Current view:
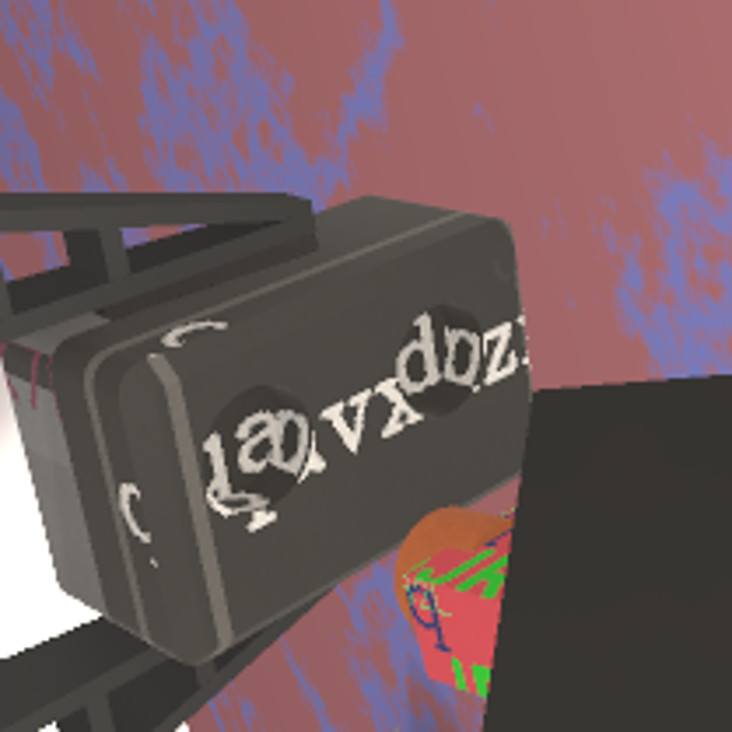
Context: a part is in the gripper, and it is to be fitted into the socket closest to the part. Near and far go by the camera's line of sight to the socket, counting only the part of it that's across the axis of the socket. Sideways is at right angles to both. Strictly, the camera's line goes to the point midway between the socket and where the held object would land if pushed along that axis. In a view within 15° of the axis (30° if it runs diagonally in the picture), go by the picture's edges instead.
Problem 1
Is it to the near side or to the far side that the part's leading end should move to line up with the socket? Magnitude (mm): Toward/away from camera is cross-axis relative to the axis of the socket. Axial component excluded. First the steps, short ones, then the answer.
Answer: Tip at (442, 569), socket at (259, 448)
Gap along the axis ≈ 25.1 mm
Pushed straight in, it lands at (274, 498)
Its miss has a component of 34.0 px to the far side
Scale that way ≈ 7.8 px/mm
Offset = 34.0 / 7.8 = 4.4 mm
Final answer: Near side, 4.4 mm

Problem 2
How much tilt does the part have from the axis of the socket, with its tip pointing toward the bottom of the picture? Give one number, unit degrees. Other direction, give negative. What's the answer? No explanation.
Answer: 5
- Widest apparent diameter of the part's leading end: 124 px
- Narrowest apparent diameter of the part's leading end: 89 px
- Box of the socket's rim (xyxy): [202, 384, 312, 512]
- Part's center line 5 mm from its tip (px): (479, 579)
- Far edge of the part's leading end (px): (482, 585)
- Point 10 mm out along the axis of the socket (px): (321, 473)
